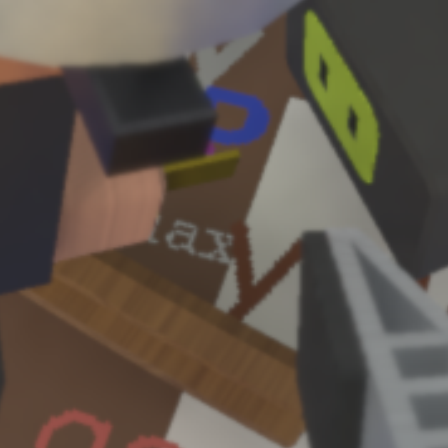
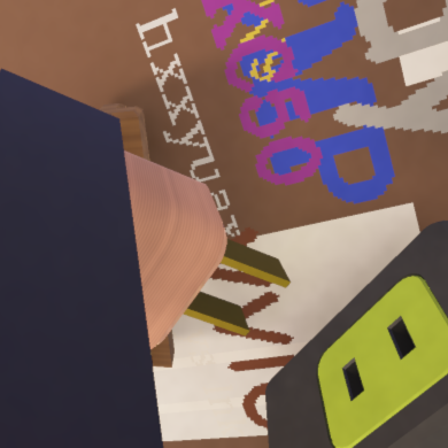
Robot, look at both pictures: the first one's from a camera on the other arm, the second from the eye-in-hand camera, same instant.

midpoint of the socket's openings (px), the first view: (337, 97)
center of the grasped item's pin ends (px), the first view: (222, 136)
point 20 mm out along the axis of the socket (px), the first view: (240, 133)
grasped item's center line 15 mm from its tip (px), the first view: (146, 151)
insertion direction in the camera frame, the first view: [0.93, -0.32, 0.21]
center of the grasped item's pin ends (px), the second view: (263, 298)
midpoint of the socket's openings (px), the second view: (375, 358)
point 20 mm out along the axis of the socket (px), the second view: (280, 302)
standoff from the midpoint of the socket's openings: 23 mm
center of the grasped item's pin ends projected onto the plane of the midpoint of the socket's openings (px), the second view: (377, 364)
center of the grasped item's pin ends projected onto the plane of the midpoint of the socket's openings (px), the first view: (338, 93)
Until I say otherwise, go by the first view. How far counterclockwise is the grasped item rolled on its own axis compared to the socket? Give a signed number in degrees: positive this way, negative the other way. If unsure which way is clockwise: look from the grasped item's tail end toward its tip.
1
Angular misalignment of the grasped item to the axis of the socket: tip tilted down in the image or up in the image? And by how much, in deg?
8° down
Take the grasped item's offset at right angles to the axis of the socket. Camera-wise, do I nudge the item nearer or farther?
farther
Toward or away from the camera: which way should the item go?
Away from the camera
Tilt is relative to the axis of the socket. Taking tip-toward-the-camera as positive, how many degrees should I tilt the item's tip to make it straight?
15 degrees
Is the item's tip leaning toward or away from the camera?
It's leaning away from the camera.
